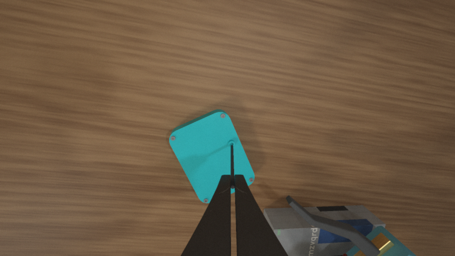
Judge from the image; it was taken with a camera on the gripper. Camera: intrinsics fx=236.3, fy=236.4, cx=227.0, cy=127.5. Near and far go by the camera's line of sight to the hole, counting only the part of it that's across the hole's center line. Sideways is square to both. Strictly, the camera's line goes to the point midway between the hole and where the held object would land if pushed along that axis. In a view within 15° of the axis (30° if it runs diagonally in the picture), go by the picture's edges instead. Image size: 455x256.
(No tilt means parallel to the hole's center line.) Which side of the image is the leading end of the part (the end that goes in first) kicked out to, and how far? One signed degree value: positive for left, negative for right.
-9°
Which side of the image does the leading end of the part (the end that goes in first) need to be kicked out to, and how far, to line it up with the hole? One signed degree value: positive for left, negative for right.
9°
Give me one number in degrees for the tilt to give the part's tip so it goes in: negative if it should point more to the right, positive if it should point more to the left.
+9°
